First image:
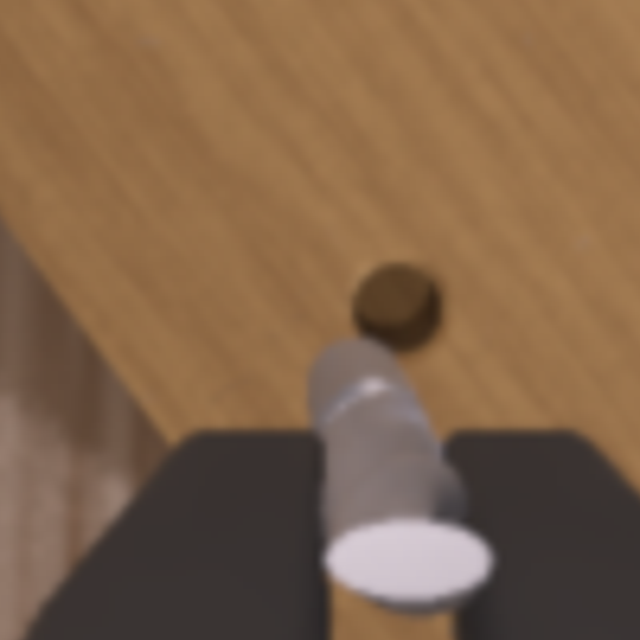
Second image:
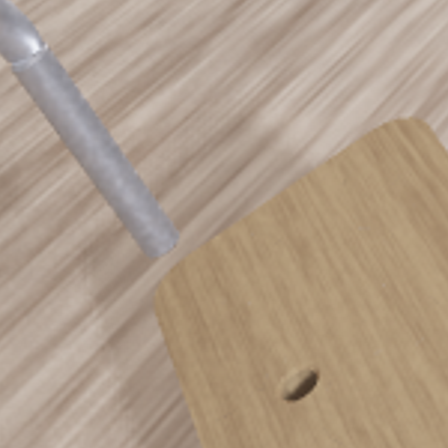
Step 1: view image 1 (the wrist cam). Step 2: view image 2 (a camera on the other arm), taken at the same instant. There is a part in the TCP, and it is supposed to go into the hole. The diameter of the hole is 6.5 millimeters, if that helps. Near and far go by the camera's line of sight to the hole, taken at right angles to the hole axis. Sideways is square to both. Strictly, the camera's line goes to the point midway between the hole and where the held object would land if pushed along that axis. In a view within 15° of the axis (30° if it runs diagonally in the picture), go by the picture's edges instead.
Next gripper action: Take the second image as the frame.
Swing the part's rear end 3° left and 2° to the near side, pivoting on its leading end. Move the part 3.1 mm right and 2.3 mm to the near side. Then slide it straight in.
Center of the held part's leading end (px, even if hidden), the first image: [355, 387]
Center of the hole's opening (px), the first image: [397, 310]
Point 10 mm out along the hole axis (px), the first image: [403, 328]
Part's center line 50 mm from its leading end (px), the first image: [382, 476]
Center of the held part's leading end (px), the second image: [163, 246]
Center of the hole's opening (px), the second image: [297, 383]
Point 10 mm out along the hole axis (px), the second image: [265, 342]
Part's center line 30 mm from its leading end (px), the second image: [48, 84]
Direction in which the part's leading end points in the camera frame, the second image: [0.50, 0.60, 0.62]
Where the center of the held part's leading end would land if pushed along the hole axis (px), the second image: [276, 388]
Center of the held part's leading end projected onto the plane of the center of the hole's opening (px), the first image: [343, 320]
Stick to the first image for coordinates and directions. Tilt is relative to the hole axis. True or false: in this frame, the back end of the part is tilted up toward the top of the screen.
True
